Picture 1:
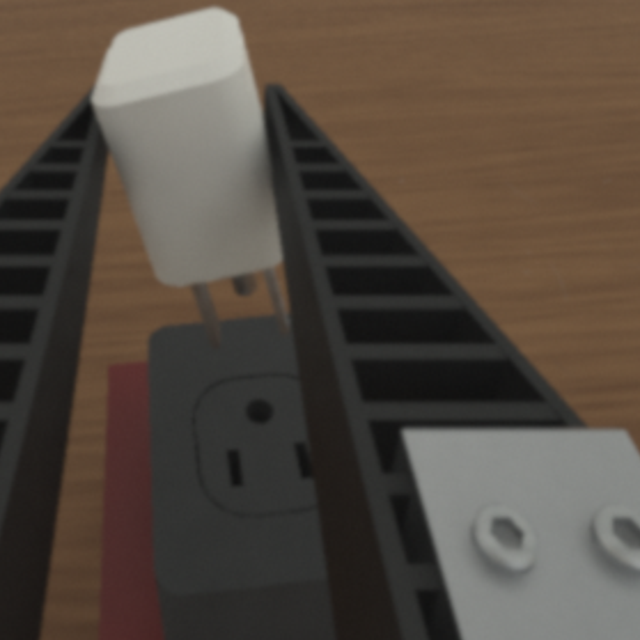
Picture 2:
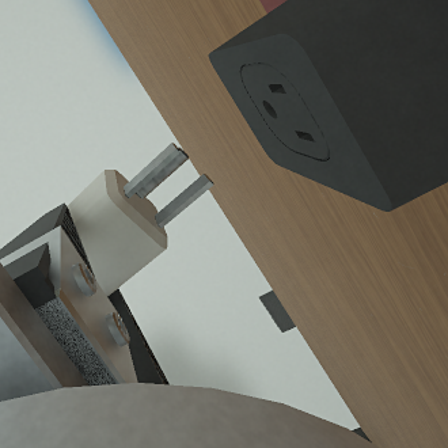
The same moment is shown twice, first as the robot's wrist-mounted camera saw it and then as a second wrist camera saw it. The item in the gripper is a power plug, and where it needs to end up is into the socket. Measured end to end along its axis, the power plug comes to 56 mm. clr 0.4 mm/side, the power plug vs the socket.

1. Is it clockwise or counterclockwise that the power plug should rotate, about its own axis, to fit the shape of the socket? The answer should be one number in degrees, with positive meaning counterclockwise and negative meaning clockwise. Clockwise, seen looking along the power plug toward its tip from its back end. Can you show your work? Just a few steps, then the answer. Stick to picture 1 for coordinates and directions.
Across its tip, its midline runs from (212, 318) to (285, 303)
Matched to the socket, that would run from (212, 320) to (284, 301)
So it's rolled about 5° clockwise
So: +5
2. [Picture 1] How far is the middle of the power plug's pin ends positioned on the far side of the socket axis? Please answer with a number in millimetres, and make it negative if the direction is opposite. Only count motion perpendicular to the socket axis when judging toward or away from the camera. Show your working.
Picture 1: tip at (248, 310), socket at (264, 438)
Picture 2: tip at (188, 157), socket at (280, 111)
Let g be the gap along the axis, d the offset away from picture 1's camera, and s the offset to the right in picture 1
s ≈ -2.5 mm
In picture 1 it looks 21.5 mm out along the axis: 0.58 g + 0.81 d + 0.01 s = 21.5
In picture 2 it looks 24.0 mm out along the axis: 0.96 g + 0.26 d - 0.12 s = 24.0
Solving: g = 21.7 mm, d = 11.0 mm
So: +11.0
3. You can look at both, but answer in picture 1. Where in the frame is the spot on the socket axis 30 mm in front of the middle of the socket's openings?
(262, 323)
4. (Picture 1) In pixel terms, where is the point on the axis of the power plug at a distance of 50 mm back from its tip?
(176, 79)
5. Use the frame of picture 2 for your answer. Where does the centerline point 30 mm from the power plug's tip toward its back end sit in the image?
(111, 226)
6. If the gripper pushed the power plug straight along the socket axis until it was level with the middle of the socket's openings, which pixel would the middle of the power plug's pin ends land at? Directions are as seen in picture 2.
(263, 111)
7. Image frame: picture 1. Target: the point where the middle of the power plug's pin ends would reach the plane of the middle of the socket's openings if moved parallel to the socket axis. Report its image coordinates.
(250, 388)
